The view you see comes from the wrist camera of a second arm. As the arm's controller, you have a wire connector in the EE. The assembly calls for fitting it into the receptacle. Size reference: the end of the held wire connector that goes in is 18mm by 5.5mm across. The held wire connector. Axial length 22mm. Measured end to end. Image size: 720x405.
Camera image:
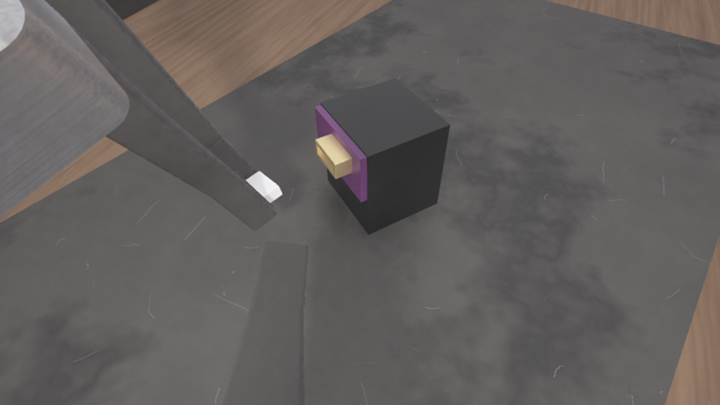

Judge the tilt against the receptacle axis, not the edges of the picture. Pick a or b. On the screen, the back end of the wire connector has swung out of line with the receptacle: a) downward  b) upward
a
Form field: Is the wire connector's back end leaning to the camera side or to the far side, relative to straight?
The back end leans 5° to the camera side.
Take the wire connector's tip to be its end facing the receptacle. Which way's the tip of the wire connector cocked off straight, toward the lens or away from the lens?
Away
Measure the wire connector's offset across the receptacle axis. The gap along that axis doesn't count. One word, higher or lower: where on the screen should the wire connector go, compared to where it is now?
higher
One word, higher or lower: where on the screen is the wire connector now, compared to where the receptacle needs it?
lower
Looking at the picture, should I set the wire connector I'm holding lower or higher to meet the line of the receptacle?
higher
